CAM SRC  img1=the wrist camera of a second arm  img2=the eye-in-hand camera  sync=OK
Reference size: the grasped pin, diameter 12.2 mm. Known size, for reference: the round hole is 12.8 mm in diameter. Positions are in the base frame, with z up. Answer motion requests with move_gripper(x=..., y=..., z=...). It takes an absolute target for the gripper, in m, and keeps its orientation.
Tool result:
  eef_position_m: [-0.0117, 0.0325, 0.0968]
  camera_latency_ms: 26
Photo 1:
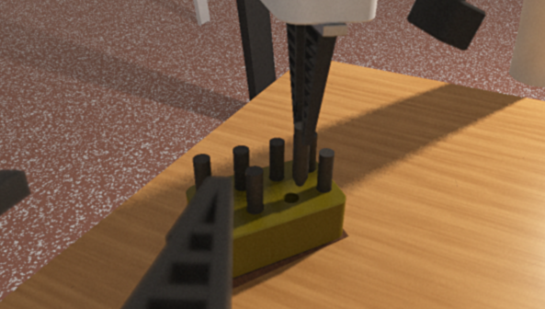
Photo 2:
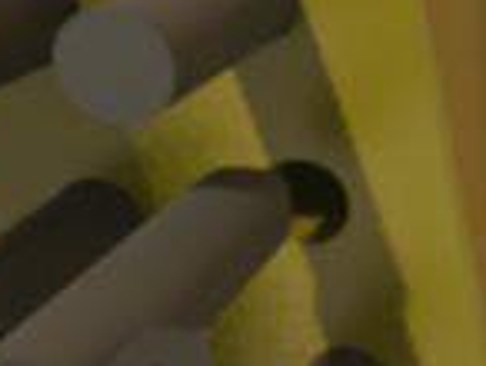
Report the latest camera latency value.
26 ms
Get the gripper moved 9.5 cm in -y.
move_gripper(x=-0.0117, y=-0.0625, z=0.0968)
